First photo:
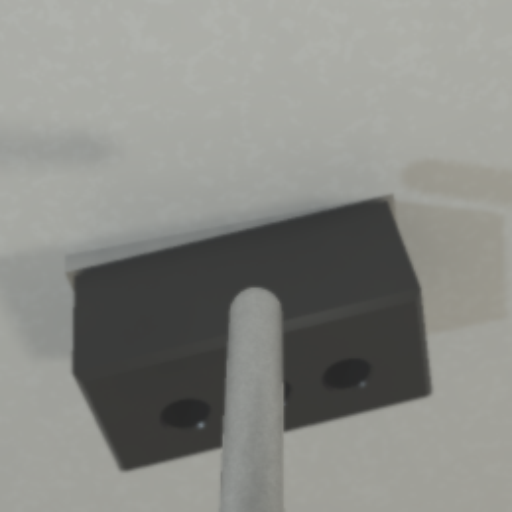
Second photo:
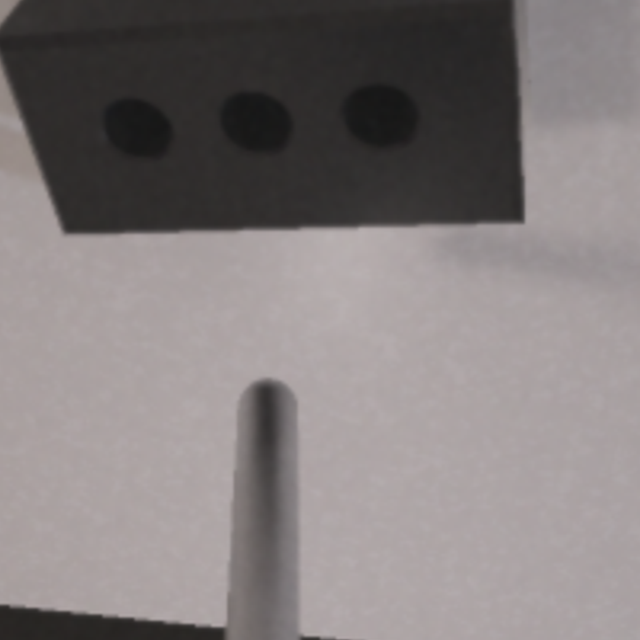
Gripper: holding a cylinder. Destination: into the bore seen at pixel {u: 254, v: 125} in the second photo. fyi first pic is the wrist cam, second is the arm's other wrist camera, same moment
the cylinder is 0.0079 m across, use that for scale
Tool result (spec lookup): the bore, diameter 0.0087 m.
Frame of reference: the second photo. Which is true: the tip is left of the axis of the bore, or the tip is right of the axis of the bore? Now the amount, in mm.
right, 10.5 mm
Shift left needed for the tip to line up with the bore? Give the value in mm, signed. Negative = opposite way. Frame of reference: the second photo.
10.5
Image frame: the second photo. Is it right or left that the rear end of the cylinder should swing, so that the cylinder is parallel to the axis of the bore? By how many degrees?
left, 9°
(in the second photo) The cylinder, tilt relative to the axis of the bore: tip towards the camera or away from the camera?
away
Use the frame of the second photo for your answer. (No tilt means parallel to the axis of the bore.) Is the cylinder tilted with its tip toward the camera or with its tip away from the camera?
It's tilted 2° with its tip away from the camera.
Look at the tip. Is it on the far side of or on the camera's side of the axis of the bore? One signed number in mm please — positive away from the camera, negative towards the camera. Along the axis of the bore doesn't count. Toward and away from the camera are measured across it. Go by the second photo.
35.0
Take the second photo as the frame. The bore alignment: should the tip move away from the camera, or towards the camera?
towards
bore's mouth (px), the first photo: (267, 395)
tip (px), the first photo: (256, 294)
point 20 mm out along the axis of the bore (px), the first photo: (285, 498)
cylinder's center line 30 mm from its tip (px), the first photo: (252, 478)
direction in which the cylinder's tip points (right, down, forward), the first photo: [0.00, -0.57, 0.82]
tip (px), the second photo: (268, 386)
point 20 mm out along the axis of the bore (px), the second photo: (218, 231)
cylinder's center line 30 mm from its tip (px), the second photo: (263, 596)
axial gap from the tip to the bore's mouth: 8.2 mm
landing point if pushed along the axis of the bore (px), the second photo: (278, 341)
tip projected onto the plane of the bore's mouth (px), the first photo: (249, 255)
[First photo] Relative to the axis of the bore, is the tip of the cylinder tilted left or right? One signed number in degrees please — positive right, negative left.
9
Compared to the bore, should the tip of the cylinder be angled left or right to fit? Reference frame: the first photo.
Left.
